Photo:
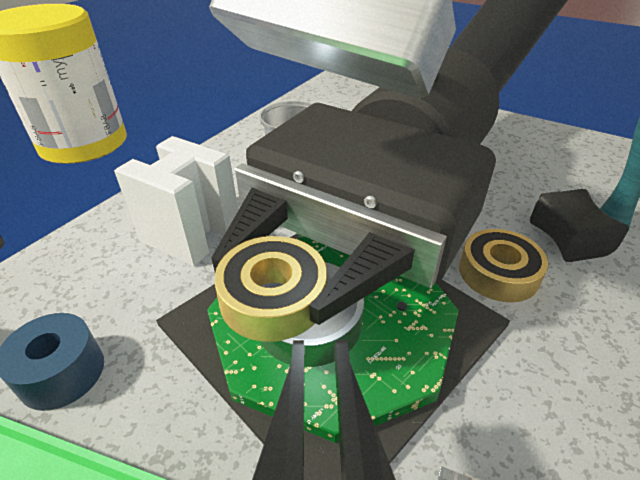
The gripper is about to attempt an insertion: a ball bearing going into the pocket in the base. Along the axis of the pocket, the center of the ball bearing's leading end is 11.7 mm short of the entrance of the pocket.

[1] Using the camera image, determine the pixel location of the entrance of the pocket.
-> (308, 298)

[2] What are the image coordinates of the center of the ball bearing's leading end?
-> (273, 297)

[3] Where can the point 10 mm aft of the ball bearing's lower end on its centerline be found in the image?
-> (271, 279)

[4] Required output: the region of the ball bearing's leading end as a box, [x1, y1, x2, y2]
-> [219, 260, 325, 341]

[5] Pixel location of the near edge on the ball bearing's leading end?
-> (274, 341)

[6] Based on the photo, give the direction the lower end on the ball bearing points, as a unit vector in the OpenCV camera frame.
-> [-0.02, 0.75, 0.66]

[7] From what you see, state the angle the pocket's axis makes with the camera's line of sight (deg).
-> 41 degrees

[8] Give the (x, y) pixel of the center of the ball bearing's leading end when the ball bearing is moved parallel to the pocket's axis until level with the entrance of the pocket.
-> (275, 317)

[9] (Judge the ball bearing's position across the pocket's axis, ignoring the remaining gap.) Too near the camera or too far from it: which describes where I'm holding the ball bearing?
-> Too near the camera.

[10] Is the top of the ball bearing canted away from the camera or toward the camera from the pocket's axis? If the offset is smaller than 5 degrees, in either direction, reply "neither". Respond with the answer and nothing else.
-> neither

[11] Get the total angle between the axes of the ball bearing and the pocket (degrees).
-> 2 degrees
